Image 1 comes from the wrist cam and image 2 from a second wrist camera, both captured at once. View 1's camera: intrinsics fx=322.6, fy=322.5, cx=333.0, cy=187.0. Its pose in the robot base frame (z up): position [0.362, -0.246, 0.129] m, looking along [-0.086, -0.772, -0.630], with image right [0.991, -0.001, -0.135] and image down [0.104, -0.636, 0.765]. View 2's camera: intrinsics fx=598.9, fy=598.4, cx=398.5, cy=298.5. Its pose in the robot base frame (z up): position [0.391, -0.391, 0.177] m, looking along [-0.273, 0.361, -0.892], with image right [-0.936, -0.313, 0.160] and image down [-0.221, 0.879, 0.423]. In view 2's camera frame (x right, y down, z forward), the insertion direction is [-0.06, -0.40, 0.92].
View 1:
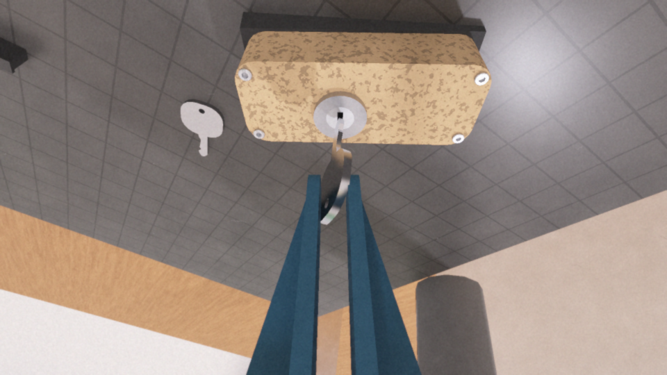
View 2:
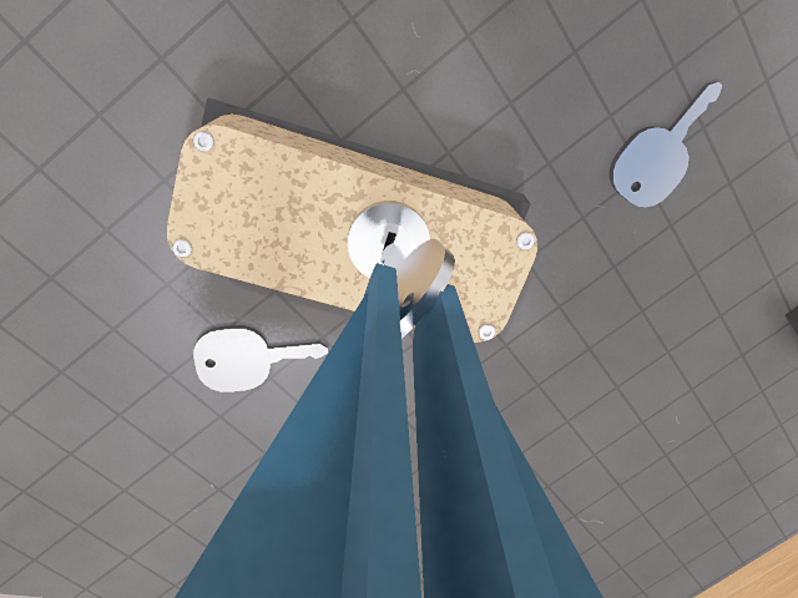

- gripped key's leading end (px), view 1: (340, 120)
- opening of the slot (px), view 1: (340, 118)
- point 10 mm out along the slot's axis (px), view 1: (339, 133)
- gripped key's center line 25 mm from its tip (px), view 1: (335, 163)
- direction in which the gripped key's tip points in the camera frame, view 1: [0.09, -0.82, 0.56]
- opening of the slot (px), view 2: (389, 243)
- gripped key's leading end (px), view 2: (387, 251)
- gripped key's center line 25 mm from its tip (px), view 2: (400, 276)
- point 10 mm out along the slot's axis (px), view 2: (390, 255)
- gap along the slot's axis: 2.7 mm
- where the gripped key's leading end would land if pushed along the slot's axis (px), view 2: (387, 248)
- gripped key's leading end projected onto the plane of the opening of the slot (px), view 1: (340, 116)
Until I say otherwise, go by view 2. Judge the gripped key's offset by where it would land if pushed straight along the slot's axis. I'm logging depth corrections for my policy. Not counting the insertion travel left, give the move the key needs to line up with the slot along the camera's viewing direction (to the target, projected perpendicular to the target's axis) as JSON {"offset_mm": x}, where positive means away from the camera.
{"offset_mm": -1.2}
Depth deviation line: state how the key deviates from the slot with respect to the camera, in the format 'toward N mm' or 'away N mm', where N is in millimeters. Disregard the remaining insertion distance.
away 1.2 mm
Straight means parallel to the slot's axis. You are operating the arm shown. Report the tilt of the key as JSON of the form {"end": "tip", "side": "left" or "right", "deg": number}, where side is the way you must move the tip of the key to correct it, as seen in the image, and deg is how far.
{"end": "tip", "side": "right", "deg": 5}
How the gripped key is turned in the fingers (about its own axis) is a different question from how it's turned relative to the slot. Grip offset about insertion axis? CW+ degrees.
+22°
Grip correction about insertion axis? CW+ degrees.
-22°
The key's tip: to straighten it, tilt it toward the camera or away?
Toward, by 3°.
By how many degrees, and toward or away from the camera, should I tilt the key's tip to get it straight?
3 degrees, toward the camera.
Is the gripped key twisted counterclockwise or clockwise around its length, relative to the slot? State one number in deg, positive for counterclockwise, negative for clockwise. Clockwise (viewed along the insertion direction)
-22
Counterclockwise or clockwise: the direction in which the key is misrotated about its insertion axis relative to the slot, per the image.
clockwise
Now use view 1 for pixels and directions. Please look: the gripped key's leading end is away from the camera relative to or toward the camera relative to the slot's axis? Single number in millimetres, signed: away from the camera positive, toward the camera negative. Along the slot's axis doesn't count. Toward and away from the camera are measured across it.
-1.4
